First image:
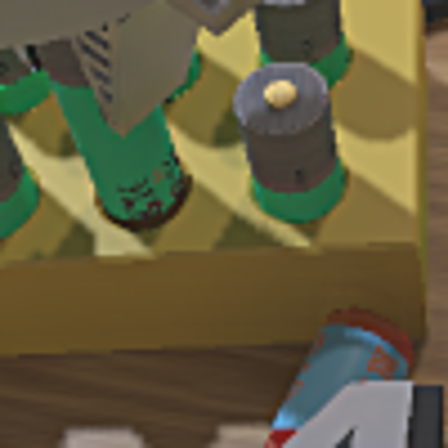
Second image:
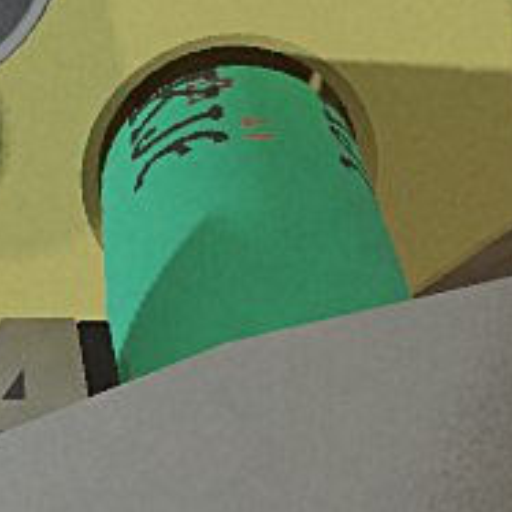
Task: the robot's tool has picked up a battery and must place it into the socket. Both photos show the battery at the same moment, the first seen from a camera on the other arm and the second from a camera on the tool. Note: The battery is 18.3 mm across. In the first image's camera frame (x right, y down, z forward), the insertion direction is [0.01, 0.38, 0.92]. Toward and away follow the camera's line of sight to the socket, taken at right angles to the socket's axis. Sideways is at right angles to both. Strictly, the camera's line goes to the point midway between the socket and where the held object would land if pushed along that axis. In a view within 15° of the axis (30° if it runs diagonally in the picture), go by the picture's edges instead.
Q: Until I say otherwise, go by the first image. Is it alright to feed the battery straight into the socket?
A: Yes. It's lined up and straight, so guide it straight in.
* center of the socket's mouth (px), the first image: [143, 189]
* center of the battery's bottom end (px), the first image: [141, 184]
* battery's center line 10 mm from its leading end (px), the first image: [130, 157]
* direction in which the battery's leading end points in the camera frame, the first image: [0.02, 0.38, 0.93]
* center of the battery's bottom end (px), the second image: [230, 188]
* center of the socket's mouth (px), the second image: [228, 177]
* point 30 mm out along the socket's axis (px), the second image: [271, 378]
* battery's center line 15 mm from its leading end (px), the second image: [248, 282]
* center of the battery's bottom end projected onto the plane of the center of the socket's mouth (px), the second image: [228, 177]
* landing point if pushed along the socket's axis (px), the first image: [143, 189]
